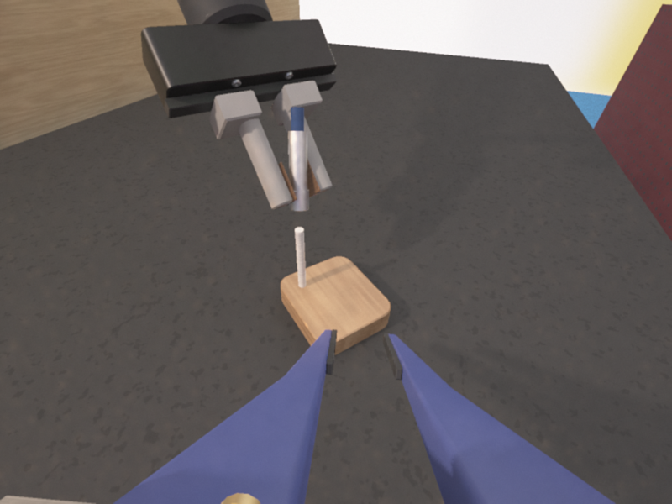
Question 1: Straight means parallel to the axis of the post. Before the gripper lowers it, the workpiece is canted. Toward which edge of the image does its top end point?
Right
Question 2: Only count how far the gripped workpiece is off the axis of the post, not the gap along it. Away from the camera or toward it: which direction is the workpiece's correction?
Toward the camera.
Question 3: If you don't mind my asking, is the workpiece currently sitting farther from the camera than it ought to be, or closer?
farther
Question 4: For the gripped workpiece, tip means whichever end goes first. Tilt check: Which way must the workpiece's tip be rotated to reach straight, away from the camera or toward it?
The tip must be rotated 22° away from the camera.
